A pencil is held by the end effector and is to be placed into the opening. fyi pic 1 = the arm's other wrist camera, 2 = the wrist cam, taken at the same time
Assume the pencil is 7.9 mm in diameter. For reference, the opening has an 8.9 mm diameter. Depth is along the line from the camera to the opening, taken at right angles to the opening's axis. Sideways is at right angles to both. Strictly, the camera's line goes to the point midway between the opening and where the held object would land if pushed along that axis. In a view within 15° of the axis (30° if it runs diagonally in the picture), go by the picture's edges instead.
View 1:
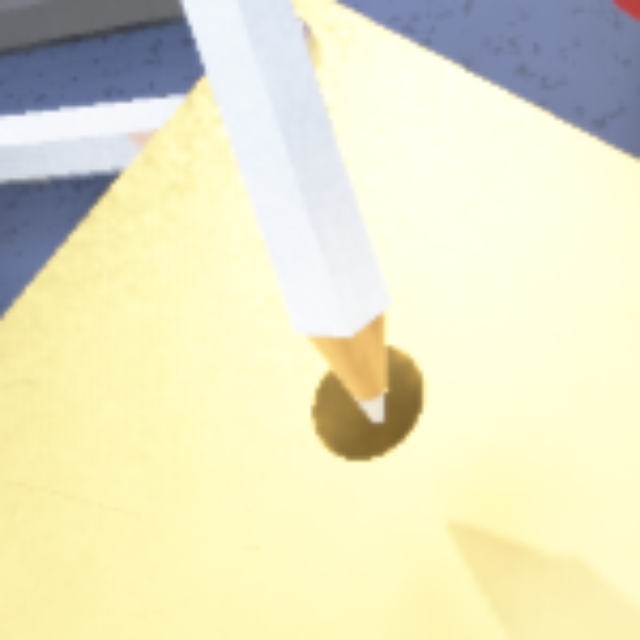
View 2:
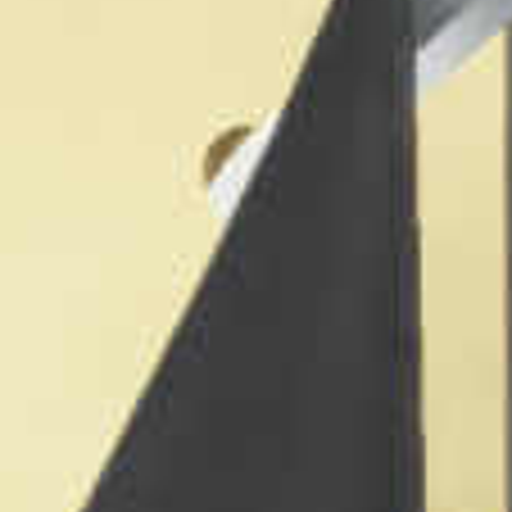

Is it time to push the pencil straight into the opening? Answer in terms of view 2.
No. Tilt the pencil's top 19° left and 6° down in the image, pivoting on its lower end. Move the pencil 1 mm right and 5 mm up in the image. Then guide it straight in.
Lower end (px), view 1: [378, 418]
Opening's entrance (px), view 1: [368, 401]
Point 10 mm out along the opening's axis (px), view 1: [305, 323]
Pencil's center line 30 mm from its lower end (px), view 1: [252, 44]
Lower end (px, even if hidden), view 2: [225, 217]
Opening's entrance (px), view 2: [246, 169]
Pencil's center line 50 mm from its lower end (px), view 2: [363, 86]
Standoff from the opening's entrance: 5 mm
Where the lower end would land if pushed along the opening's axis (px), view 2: [231, 222]
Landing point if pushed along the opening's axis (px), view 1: [408, 455]
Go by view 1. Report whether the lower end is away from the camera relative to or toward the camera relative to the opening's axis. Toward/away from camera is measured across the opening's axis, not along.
Toward
